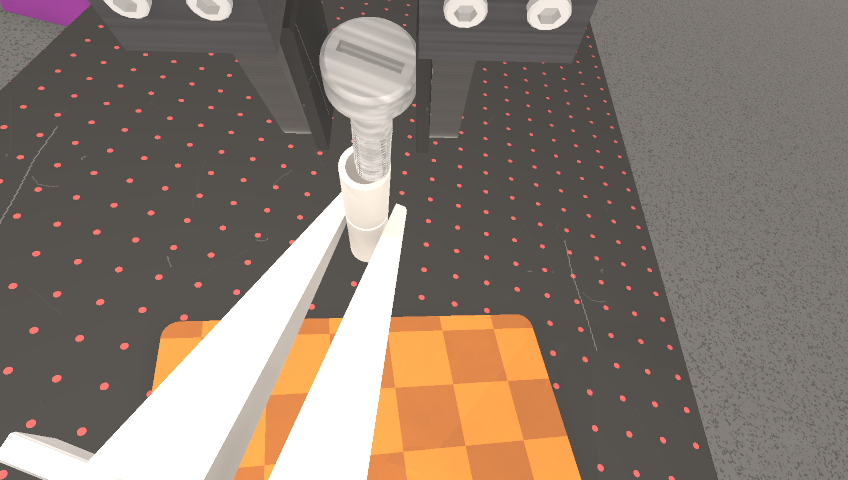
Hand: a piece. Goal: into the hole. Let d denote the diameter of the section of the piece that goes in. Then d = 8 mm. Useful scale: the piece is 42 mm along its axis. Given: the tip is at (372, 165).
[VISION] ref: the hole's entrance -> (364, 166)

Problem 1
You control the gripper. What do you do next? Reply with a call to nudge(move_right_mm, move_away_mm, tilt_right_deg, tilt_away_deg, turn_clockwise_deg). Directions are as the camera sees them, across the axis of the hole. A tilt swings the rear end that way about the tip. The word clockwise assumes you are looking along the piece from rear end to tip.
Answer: nudge(-1.8, 0.1, 0, 4, 0)
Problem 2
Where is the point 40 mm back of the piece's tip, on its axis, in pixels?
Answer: (370, 63)
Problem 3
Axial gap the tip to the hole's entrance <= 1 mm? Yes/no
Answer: yes
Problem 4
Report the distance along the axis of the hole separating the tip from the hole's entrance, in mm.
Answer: 0.4 mm
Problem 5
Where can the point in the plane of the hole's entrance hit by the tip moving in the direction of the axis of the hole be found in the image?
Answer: (372, 166)
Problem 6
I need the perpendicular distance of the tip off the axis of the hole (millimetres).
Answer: 1.8 mm
